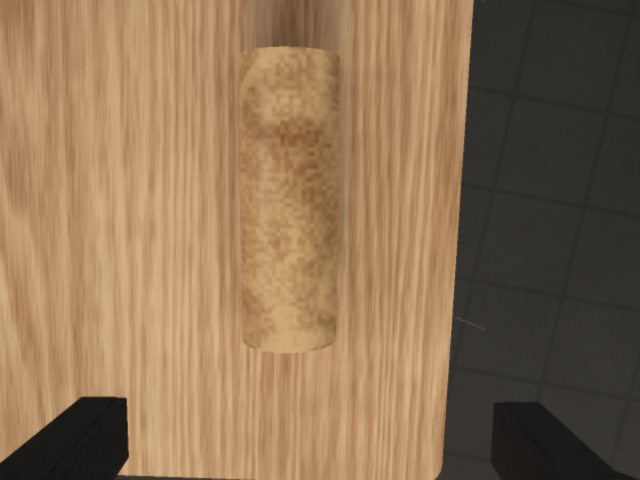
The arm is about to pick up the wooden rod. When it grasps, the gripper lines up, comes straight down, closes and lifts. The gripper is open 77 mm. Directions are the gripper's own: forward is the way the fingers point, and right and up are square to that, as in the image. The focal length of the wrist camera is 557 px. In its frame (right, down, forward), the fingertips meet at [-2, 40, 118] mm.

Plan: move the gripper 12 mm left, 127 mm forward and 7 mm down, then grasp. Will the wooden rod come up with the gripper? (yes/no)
yes
